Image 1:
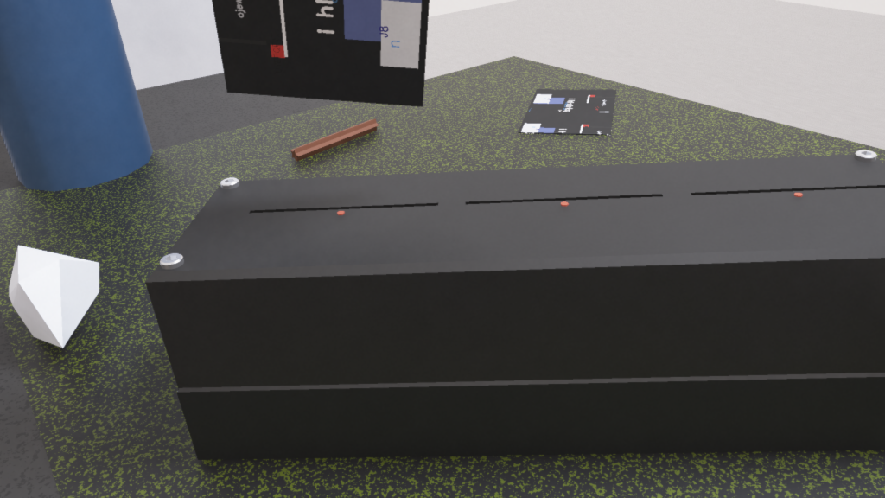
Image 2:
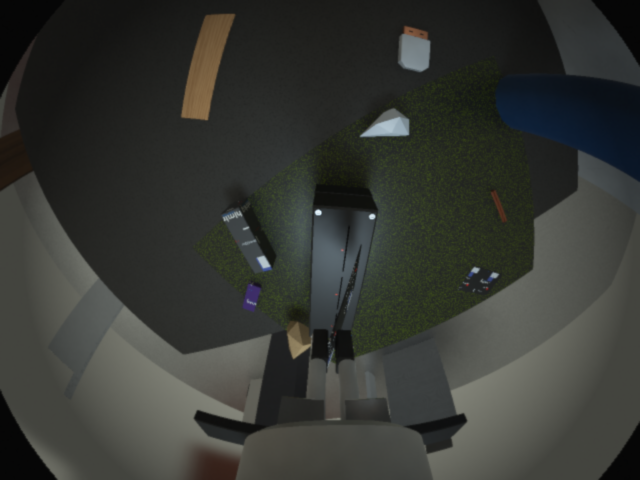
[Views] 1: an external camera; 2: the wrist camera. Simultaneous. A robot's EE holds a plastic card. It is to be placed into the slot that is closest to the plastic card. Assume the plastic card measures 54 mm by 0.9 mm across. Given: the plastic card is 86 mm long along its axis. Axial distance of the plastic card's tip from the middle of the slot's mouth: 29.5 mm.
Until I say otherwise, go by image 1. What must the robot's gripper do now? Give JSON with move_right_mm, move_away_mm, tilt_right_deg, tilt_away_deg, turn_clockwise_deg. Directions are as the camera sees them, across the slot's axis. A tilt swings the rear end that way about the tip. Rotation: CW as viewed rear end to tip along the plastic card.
{"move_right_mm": 0.4, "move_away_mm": -8.6, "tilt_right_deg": -5, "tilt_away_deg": 18, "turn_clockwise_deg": 1}
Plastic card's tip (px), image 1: (325, 99)
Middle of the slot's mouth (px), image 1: (343, 207)
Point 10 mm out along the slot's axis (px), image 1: (338, 175)
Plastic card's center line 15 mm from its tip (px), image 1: (323, 50)
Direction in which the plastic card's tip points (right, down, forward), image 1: [-0.07, 0.70, 0.71]
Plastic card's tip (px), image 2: (357, 267)
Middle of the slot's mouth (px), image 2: (345, 250)
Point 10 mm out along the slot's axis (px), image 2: (346, 256)
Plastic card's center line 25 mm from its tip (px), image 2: (350, 289)
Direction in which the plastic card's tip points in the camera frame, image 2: [0.30, -0.62, 0.72]
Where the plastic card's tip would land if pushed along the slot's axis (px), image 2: (354, 248)
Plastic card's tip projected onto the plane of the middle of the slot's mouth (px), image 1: (340, 196)

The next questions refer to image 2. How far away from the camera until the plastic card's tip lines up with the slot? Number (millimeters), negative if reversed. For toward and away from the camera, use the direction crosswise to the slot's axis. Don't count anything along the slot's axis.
0

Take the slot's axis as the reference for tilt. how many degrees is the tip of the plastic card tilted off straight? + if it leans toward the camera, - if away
+4.8°
